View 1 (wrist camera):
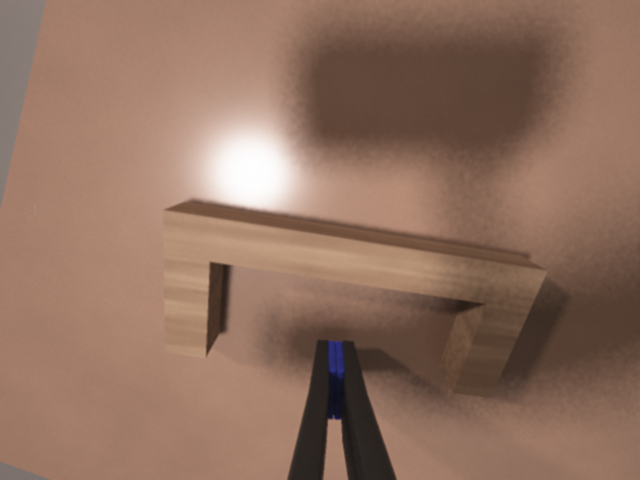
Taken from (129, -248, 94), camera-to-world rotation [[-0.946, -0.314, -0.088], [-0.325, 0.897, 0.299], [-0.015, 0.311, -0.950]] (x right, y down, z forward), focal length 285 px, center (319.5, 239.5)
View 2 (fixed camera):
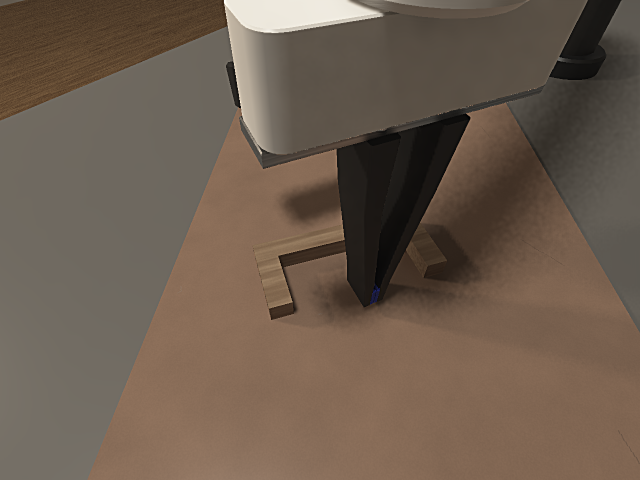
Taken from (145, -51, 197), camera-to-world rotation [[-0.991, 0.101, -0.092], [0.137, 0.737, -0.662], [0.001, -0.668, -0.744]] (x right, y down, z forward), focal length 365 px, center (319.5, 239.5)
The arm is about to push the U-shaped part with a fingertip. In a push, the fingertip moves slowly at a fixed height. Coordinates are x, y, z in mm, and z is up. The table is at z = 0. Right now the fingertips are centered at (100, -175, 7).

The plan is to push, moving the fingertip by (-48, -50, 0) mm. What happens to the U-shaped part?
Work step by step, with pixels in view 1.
The push goes from (334, 364) to (516, 290).
In view 1, it goes mostly right.
The center of mass is at (347, 281).
The push's line passes below the center of mass.
Pushing right, below the center of mass, turns it counterclockwise.
Answer: It slides, and turns counterclockwise by about 10° (seen from above).

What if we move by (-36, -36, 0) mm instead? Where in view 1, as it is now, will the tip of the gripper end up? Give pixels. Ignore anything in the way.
(465, 314)

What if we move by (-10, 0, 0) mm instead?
(358, 371)
